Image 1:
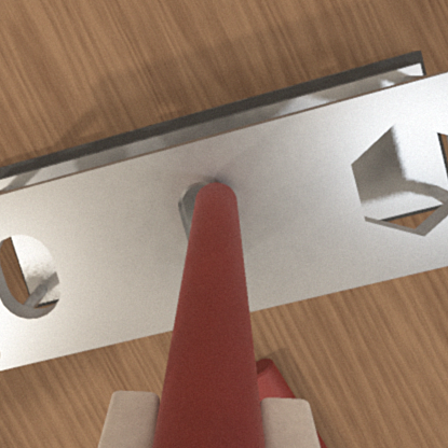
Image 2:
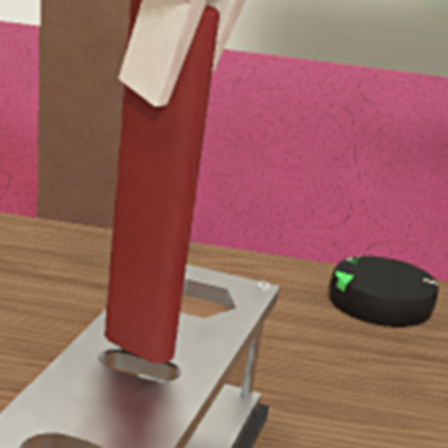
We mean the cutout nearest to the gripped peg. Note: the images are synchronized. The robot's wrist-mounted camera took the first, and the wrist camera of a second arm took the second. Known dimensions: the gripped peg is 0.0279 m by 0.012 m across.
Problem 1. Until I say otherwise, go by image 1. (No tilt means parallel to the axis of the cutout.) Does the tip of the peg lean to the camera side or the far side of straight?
It leans to the camera side, by 2°.
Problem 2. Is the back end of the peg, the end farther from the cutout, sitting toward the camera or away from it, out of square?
Away from it
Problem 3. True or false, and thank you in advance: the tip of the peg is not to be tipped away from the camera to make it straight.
False
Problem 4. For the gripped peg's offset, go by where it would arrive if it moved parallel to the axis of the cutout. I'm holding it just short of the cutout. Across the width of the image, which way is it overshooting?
To the right.
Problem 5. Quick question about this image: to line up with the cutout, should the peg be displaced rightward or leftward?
It should be displaced leftward.
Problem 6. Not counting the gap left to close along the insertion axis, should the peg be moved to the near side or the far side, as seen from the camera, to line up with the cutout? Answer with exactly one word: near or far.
far
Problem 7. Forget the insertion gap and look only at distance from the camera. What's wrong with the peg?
Too close to the camera.
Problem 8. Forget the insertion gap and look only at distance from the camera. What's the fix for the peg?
Move it away from the camera.
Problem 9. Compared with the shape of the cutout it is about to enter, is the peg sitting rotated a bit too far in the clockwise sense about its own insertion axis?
Yes
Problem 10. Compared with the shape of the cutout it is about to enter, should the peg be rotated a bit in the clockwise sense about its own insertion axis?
No
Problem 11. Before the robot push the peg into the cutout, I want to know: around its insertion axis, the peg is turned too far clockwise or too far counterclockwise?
Too far clockwise
